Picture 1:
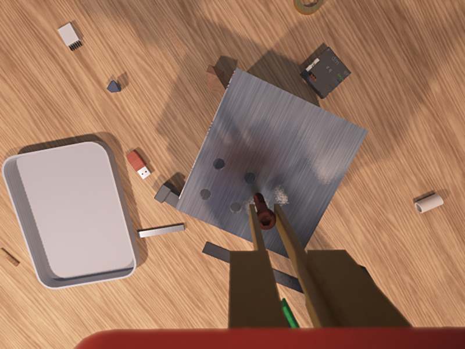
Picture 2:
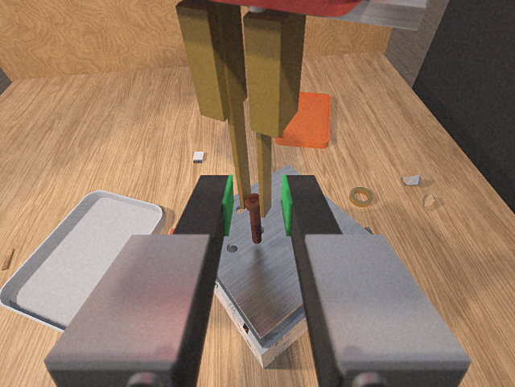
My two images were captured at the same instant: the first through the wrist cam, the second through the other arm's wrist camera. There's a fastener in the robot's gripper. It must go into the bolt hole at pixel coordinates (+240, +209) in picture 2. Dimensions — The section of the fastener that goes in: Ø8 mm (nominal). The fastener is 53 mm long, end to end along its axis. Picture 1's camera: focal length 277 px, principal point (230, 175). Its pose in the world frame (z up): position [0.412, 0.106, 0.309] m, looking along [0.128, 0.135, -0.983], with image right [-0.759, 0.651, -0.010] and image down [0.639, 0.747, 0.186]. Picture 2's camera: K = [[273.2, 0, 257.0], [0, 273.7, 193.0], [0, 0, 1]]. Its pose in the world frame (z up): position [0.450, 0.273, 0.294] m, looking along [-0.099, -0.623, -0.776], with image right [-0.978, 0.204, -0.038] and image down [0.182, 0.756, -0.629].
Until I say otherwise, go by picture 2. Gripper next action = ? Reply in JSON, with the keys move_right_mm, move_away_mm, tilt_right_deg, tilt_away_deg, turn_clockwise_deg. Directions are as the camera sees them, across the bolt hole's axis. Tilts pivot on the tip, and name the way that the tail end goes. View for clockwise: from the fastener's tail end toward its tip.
{"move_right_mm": -10.8, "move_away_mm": 38.5, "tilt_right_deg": 0, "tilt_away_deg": 0, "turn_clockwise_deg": 0}
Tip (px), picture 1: (258, 197)
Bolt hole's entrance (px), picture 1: (218, 164)
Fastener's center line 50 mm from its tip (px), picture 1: (265, 218)
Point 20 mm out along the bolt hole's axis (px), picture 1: (217, 168)
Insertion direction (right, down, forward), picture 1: [0.01, -0.19, 0.98]
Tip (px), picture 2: (257, 239)
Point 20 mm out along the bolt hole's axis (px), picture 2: (238, 196)
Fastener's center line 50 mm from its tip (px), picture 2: (254, 202)
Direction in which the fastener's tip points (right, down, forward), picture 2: [0.04, 0.63, 0.78]
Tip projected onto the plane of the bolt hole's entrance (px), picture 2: (257, 245)
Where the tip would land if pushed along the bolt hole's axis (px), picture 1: (257, 194)
